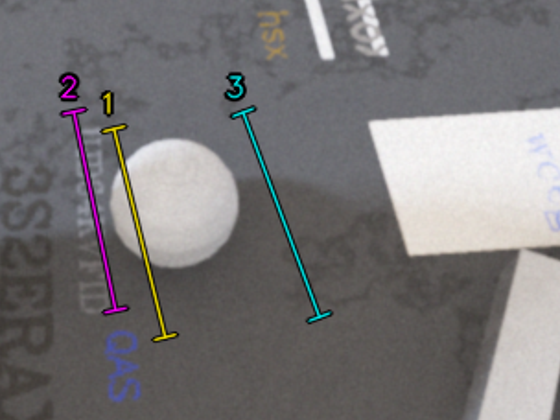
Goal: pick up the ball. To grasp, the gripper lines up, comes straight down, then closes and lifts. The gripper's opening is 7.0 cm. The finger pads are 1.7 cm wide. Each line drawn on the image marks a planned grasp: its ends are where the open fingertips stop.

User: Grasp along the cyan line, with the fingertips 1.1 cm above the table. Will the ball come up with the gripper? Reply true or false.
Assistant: false
